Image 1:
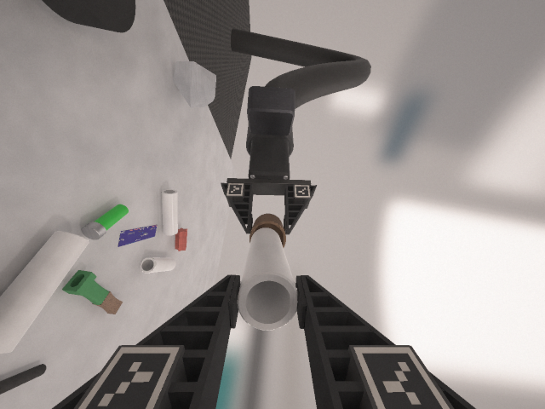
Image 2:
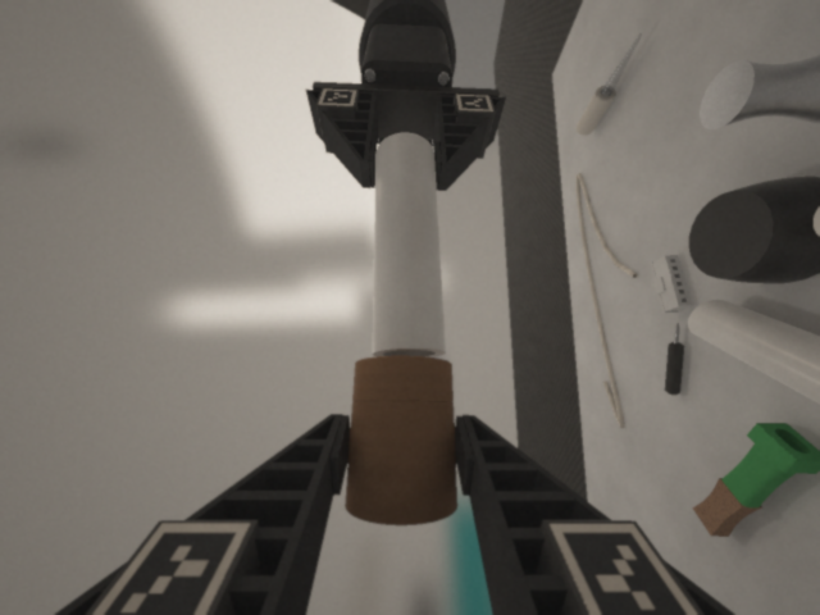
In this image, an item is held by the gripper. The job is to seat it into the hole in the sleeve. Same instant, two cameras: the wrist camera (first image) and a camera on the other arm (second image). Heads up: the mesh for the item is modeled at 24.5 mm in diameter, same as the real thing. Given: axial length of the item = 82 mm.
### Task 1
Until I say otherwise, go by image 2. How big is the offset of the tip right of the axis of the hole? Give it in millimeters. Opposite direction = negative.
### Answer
2
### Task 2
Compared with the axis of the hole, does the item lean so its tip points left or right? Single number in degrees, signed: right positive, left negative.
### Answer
2
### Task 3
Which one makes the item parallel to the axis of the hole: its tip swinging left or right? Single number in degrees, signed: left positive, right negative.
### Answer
2
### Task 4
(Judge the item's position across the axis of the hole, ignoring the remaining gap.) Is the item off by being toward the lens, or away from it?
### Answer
Away from the lens, 2 mm.
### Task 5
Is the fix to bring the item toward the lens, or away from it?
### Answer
Toward the lens, 2 mm.
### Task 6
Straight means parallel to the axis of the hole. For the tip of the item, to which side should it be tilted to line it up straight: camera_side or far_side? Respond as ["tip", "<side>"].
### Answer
["tip", "camera_side"]
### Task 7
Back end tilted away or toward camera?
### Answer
toward
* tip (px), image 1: (265, 242)
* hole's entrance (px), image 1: (267, 239)
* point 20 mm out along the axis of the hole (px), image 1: (267, 247)
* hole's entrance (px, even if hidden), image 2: (403, 363)
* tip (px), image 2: (409, 354)
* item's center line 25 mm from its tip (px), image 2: (407, 284)
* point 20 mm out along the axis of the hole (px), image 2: (404, 305)
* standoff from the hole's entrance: 3 mm
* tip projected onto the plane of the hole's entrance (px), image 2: (408, 364)
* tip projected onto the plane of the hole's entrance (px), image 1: (265, 241)
